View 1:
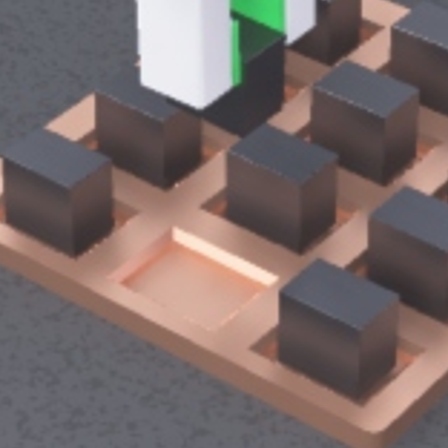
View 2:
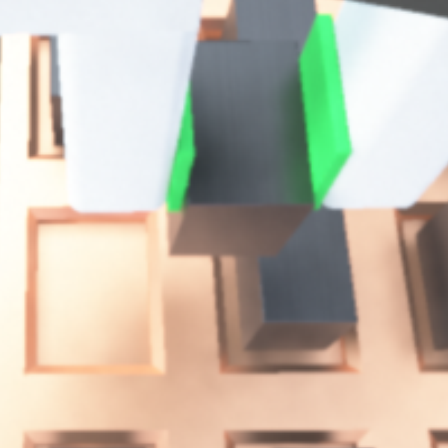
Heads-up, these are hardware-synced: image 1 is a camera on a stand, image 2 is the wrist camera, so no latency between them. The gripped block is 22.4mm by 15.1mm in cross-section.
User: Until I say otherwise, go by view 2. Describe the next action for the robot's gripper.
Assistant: Move the gripped block 16.4 mm to the left and 8.2 mm nearer to the camera. Then slide it straight in.
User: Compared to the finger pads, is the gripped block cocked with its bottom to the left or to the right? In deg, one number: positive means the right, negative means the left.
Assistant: -1.8
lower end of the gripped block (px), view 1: (224, 106)
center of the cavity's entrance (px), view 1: (192, 277)
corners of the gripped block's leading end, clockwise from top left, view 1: (165, 103), (206, 75), (282, 110), (242, 139)
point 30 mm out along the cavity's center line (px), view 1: (191, 175)
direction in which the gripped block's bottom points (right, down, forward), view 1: [-0.01, 0.78, 0.63]
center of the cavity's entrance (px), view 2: (93, 286)
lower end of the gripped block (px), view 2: (216, 183)
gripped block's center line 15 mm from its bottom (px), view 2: (235, 140)
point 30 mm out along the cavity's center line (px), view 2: (94, 230)
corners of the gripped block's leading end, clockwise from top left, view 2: (161, 114), (262, 113), (275, 256), (168, 257)
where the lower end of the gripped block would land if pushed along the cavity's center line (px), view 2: (188, 262)
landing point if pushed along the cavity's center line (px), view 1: (224, 234)
